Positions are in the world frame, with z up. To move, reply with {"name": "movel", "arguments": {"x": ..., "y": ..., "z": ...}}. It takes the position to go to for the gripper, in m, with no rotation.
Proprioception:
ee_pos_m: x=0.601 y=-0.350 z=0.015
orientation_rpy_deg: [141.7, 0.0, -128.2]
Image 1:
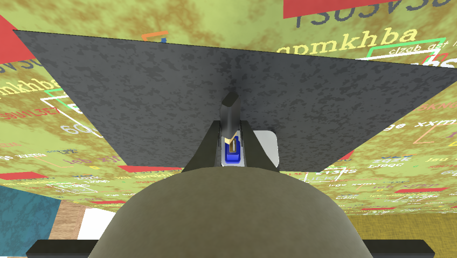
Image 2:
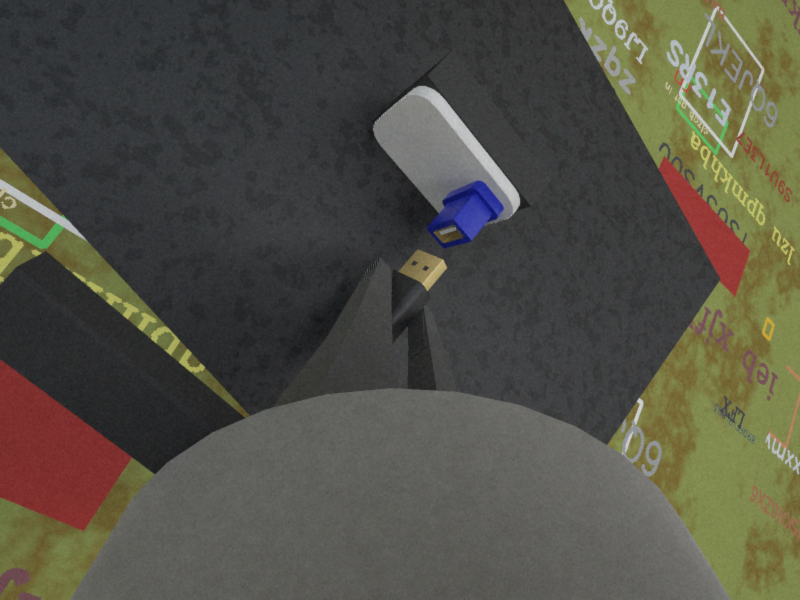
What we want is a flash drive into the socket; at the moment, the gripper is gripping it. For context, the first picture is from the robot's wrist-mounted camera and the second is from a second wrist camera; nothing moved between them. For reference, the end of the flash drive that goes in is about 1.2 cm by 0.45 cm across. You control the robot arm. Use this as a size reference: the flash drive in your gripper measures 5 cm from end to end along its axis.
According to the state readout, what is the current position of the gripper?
x=0.601 y=-0.350 z=0.015

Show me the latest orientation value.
[141.7, 0.0, -128.2]
